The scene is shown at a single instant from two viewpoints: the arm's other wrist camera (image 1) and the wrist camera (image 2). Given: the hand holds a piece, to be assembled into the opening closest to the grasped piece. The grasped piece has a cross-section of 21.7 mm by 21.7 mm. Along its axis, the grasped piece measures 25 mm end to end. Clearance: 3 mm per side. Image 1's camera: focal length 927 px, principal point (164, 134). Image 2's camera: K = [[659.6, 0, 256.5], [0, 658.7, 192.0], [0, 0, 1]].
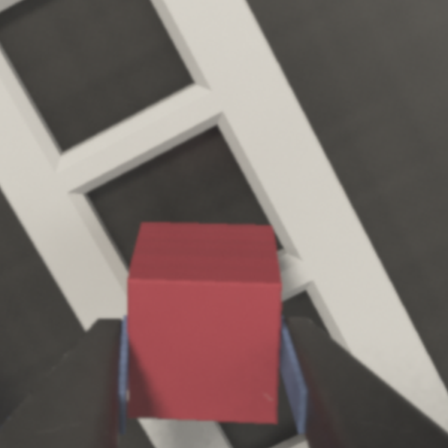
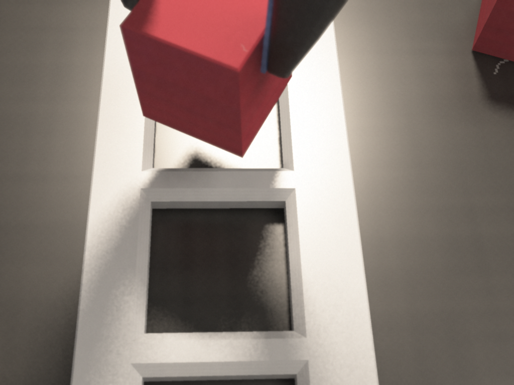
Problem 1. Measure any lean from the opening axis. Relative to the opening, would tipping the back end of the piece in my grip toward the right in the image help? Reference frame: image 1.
Yes

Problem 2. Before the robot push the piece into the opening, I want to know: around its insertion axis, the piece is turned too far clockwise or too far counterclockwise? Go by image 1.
Too far clockwise

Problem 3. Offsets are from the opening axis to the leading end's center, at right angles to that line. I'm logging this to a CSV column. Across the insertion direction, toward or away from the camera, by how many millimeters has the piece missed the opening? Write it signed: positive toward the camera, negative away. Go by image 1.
-6.1

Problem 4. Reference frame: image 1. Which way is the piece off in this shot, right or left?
It's off to the right.

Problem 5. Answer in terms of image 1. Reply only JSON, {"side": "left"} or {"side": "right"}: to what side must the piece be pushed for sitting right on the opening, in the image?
{"side": "left"}
